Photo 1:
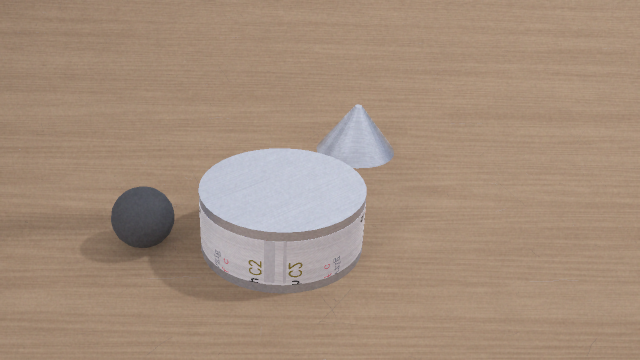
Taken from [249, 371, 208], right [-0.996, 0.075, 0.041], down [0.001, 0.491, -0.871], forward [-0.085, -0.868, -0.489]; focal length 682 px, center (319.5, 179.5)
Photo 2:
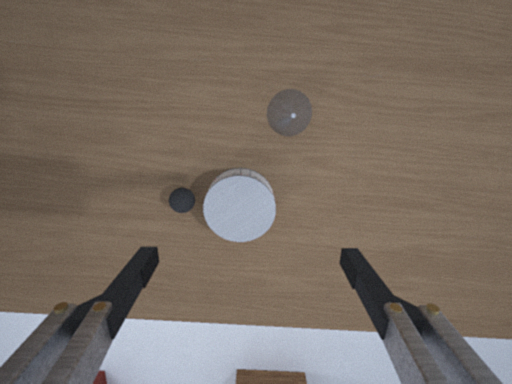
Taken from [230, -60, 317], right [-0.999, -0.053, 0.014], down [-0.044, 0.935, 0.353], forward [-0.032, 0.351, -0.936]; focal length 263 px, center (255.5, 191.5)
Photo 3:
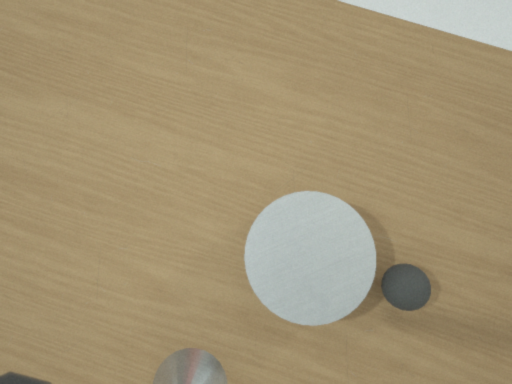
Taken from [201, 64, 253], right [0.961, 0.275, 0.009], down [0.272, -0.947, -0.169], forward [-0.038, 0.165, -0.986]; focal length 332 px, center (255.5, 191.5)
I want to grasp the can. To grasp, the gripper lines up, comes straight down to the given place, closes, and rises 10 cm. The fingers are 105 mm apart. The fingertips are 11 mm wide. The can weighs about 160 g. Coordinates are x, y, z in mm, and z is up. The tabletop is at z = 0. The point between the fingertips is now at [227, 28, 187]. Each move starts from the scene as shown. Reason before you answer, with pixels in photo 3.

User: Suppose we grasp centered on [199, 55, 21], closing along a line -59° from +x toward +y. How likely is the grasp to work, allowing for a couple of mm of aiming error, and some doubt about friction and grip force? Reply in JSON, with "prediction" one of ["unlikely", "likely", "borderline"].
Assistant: Open fingertips: [227, 188] and [266, 340]
Their height above the table: 21 mm
Way in: clear.
The fingers overlap it by 14 mm from their tips.
They meet a corner or a slope.
That's too steep for friction to hold.
Answer: {"prediction": "unlikely"}

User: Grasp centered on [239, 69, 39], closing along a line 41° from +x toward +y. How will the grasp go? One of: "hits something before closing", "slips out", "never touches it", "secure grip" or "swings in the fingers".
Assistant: Open fingertips: [237, 294] and [385, 222]
Their height above the table: 39 mm
Way in: clear.
Between the pads: nothing. They close 4 mm short of it.
Answer: never touches it

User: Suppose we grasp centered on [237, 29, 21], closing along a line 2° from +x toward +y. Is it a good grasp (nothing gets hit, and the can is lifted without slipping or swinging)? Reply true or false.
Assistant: Open fingertips: [213, 295] and [367, 335]
Their height above the table: 21 mm
Way in: clear.
The fingers overlap it by 14 mm from their tips.
They only catch its edge, so the first finger pushes it aside.
Answer: false

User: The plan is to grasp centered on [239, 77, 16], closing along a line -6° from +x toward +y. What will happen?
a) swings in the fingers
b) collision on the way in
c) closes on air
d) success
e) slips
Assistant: Open fingertips: [240, 217] and [380, 274]
Their height above the table: 16 mm
Way in: a finger hits the ball at [400, 284].
Answer: b
